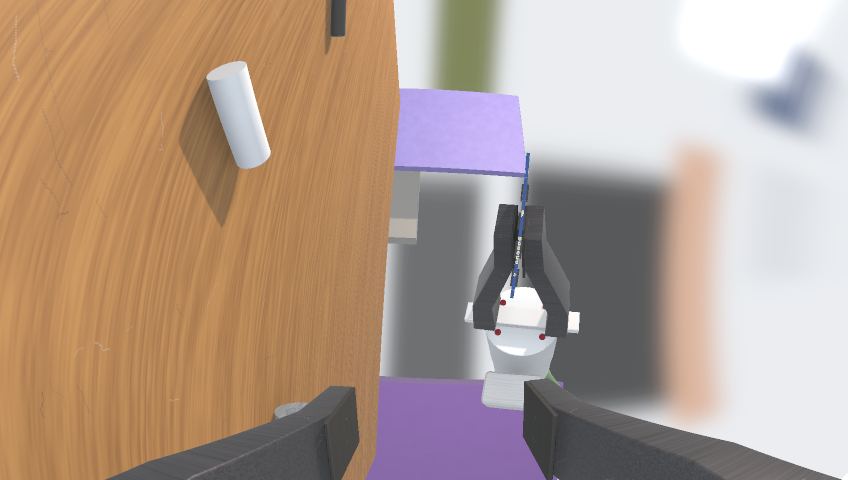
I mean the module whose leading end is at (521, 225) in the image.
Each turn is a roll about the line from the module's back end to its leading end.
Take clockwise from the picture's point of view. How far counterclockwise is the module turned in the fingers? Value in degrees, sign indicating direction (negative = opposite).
-4
